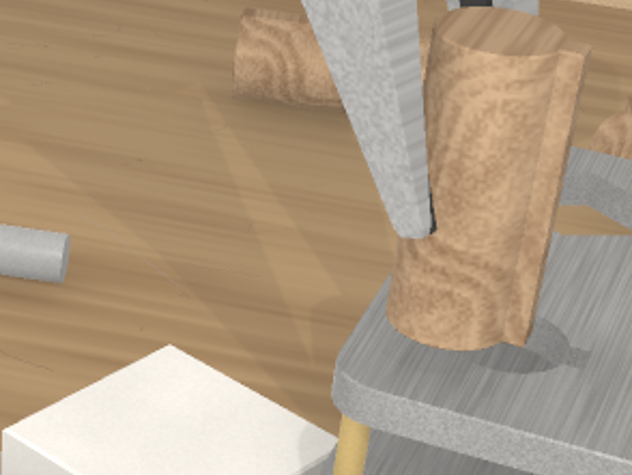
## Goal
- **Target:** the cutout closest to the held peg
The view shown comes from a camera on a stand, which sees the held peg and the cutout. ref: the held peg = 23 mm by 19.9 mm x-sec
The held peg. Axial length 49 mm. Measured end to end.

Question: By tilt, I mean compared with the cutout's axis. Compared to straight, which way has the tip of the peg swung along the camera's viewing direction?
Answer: Toward the camera
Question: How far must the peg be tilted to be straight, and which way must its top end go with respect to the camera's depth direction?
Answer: 2 degrees, top end toward the camera
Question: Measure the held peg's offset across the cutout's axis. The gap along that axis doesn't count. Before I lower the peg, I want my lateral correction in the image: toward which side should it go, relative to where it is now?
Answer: The right.
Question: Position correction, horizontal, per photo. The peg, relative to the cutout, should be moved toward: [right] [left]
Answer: Right
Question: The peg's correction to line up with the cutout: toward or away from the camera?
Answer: Away
